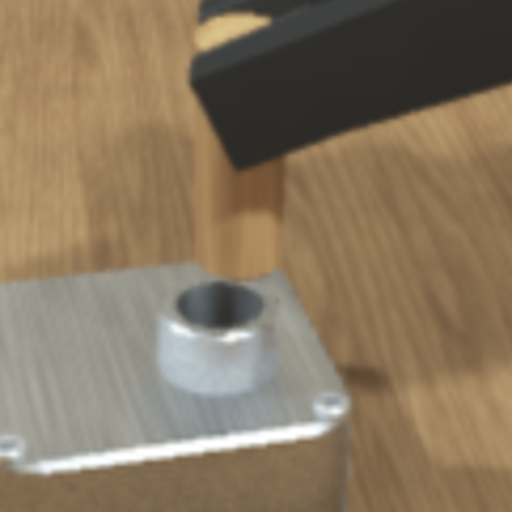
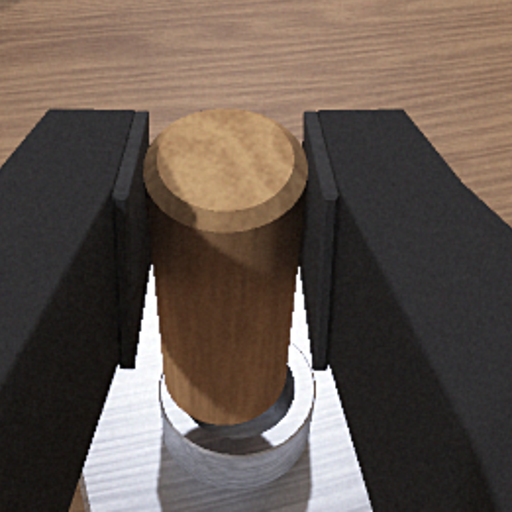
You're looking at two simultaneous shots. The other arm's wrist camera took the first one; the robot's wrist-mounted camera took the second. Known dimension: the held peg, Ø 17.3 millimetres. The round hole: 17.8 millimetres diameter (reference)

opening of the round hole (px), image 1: (219, 304)
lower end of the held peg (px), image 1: (238, 262)
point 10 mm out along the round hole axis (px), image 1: (219, 260)
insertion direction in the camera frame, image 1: [-0.03, 0.87, 0.50]
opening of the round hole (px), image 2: (237, 387)
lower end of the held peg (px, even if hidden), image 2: (224, 375)
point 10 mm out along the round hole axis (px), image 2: (238, 356)
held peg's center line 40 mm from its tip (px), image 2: (225, 205)
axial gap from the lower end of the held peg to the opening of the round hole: 11 mm
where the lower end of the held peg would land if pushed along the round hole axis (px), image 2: (224, 408)
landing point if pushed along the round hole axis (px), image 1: (238, 310)

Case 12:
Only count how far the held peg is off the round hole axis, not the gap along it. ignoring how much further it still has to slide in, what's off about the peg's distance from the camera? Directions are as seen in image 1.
it's too close

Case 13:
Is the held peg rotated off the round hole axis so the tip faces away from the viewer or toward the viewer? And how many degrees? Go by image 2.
0°
